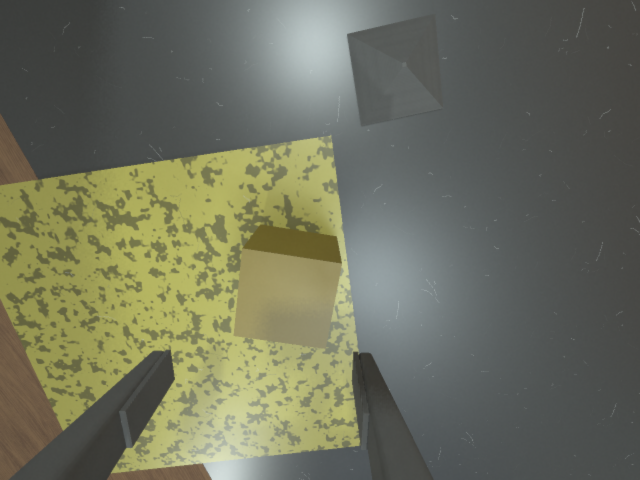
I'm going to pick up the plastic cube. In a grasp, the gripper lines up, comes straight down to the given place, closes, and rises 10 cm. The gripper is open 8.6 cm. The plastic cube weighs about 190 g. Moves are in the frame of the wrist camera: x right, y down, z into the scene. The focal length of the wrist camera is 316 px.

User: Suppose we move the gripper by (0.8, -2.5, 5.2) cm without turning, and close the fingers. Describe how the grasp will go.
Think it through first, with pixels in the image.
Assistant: Open fingertips: (223, 294) and (357, 295)
Their height above the table: 4.9 cm
Way in: clear.
The fingers overlap it by 1.0 cm from their tips.
Width at the pads: 6.1 cm
Once gripped, the pads press on it about 10° from head-on.
Weight: about 190 g
Center of mass: (290, 281), 0.1 cm horizontally from the middle of where it's gripped
The pads can hold that.
Answer: It's held firmly, and lifts cleanly.

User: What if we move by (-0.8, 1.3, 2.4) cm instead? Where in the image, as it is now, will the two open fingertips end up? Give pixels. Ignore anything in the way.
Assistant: (177, 371) and (332, 373)

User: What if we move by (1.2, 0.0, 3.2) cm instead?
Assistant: (220, 342) and (367, 343)

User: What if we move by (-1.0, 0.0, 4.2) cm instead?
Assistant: (188, 337) and (328, 338)

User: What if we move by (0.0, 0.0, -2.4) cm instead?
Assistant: (146, 387) and (358, 389)
